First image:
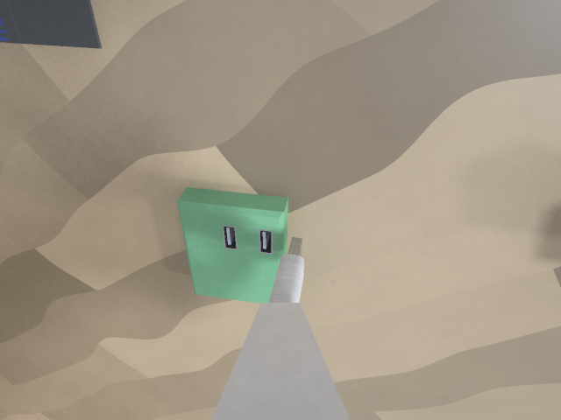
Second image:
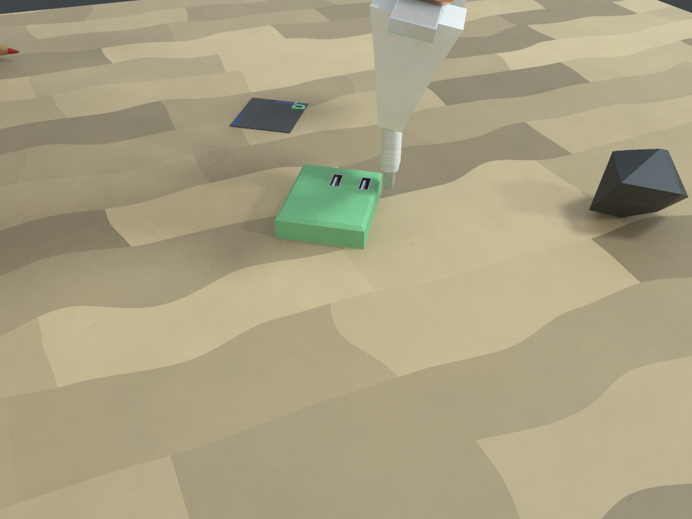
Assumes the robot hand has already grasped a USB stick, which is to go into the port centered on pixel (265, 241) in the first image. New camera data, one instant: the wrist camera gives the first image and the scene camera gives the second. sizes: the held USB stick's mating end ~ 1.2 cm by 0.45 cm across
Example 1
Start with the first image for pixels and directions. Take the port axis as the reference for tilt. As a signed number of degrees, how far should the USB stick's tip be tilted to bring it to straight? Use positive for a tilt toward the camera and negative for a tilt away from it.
-2°
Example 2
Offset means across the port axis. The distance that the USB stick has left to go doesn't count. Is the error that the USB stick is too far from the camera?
No
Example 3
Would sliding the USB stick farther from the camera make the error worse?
No
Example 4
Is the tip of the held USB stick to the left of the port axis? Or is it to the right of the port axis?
Right
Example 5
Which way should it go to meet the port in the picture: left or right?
Left
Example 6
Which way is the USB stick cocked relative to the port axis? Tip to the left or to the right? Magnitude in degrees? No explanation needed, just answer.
0°
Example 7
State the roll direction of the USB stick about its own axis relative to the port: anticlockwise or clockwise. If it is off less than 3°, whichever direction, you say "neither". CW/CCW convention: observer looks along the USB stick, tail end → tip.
neither
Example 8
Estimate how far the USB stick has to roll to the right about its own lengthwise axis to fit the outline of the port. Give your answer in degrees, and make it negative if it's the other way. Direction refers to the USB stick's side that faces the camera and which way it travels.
0
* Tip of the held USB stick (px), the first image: (296, 247)
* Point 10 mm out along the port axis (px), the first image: (261, 257)
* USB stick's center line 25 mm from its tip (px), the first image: (286, 292)
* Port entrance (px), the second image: (364, 183)
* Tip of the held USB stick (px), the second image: (389, 184)
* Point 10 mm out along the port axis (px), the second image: (365, 167)
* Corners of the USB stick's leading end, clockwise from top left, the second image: (387, 177), (395, 178), (392, 190), (383, 189)
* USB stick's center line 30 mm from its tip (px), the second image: (391, 135)
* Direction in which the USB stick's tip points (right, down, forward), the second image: [0.00, 0.77, 0.64]
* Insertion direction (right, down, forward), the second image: [-0.02, 0.79, 0.61]
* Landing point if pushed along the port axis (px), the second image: (389, 186)
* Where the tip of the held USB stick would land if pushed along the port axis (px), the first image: (297, 245)
